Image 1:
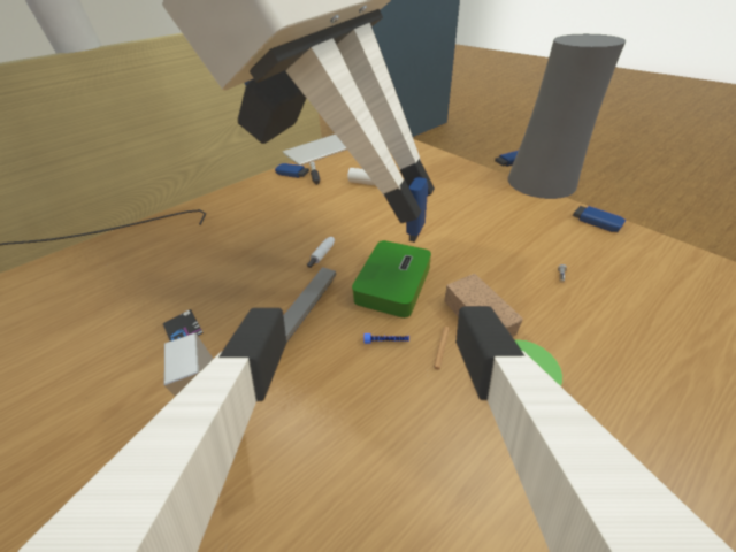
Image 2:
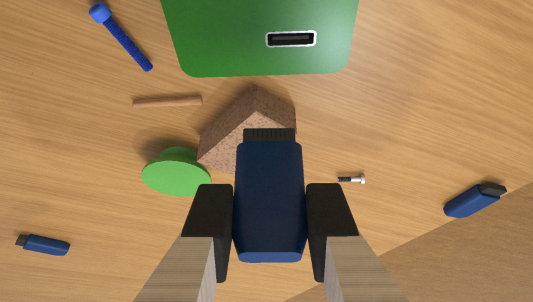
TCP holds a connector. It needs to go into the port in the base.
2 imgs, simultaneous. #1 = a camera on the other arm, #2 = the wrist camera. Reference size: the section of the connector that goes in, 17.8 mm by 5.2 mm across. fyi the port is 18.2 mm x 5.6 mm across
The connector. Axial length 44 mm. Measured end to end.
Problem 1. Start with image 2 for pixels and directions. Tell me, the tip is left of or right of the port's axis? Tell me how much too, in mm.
left, 9.2 mm
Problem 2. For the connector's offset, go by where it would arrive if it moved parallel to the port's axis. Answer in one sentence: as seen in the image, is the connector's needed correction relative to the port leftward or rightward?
Its needed correction is rightward.
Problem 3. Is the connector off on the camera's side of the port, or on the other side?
the other side
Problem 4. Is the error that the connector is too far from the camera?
Yes
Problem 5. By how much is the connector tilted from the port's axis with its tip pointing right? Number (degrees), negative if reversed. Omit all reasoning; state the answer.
0
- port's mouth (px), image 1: [405, 262]
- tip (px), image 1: [415, 235]
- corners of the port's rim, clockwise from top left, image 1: [405, 255], [411, 256], [405, 269], [399, 268]
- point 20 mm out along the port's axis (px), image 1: [406, 245]
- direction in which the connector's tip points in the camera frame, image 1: [0.05, 0.72, 0.70]
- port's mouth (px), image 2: [290, 39]
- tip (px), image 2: [269, 132]
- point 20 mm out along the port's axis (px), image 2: [293, 73]
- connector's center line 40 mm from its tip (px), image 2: [269, 242]
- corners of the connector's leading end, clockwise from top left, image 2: [243, 127], [294, 127], [294, 136], [244, 137]
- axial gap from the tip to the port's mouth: 38.9 mm
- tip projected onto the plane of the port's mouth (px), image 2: [268, 59]
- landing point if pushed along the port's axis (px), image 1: [413, 271]
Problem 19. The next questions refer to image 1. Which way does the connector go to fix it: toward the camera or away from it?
Away from the camera, 11.3 mm.
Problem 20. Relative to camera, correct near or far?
Far
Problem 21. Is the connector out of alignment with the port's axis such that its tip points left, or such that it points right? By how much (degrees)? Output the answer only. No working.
0°
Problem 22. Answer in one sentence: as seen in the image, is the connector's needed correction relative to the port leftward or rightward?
Its needed correction is leftward.
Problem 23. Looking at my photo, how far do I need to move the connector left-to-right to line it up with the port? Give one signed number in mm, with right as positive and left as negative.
-6.8 mm
